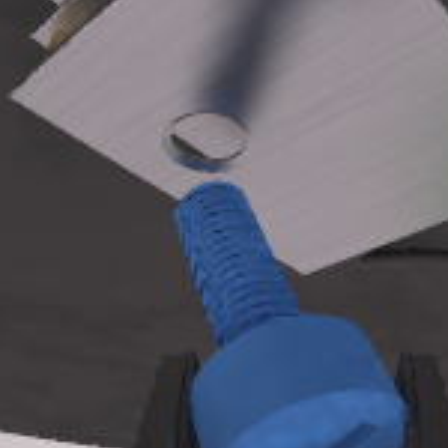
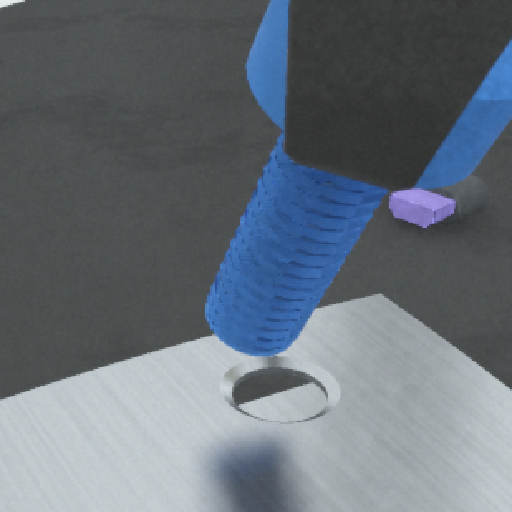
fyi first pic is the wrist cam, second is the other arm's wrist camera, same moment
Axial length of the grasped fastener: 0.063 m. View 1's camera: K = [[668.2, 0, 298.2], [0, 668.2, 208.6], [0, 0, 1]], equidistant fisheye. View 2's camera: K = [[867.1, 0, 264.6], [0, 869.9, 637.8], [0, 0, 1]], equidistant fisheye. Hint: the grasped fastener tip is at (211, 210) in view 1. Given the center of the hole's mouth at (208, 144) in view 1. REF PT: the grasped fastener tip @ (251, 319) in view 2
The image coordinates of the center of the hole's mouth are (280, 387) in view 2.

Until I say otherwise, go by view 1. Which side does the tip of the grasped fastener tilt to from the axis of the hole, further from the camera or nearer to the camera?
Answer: Further

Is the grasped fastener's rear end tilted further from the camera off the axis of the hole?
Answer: No

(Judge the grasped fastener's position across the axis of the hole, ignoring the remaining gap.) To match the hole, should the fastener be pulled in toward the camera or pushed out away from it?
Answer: Pulled in

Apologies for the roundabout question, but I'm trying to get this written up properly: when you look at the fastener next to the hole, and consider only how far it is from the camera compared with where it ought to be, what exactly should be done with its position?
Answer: Move it closer to the camera

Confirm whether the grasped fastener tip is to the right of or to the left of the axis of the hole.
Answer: Right

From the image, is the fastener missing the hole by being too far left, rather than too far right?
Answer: No

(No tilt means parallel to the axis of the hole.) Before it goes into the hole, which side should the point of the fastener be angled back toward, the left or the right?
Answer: It should be angled back toward the right.
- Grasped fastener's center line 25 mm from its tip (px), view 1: (244, 291)
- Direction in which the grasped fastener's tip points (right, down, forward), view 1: [-0.33, -0.58, 0.75]
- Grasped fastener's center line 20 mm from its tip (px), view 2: (293, 238)
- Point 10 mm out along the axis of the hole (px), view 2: (284, 337)
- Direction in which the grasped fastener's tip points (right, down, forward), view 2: [-0.31, 0.28, 0.91]
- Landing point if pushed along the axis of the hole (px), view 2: (248, 387)
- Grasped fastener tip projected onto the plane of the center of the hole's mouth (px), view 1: (216, 159)
